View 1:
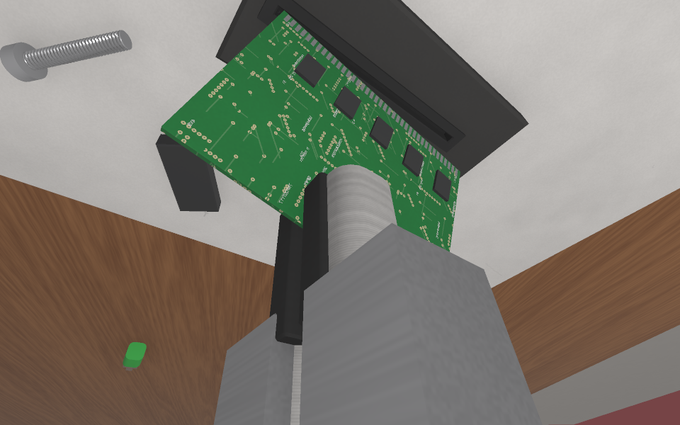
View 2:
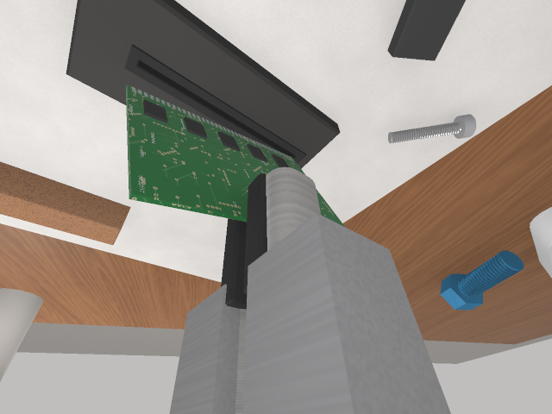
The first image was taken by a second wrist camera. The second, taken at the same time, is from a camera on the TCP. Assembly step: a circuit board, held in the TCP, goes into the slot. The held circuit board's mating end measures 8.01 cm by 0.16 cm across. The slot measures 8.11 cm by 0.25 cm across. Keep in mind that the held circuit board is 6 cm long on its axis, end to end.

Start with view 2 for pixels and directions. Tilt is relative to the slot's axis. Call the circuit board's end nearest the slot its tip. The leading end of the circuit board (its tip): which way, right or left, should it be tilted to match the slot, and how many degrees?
Right, 18.9°
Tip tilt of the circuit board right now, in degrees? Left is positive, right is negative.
+18.9°
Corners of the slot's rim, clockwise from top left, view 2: (141, 62), (295, 155), (292, 158), (139, 67)
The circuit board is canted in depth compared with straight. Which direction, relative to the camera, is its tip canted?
Away from the camera
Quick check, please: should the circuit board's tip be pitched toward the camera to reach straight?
Yes
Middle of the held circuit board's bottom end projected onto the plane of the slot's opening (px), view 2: (228, 117)
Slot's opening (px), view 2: (228, 118)
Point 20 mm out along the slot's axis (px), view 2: (224, 144)
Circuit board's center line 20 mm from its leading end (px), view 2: (239, 154)
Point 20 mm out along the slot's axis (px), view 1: (385, 115)
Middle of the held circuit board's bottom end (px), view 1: (380, 101)
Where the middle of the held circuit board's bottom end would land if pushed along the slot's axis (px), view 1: (376, 86)
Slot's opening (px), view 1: (377, 85)
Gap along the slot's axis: 10.2 mm
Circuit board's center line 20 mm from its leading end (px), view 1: (365, 136)
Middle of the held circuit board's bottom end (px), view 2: (226, 130)
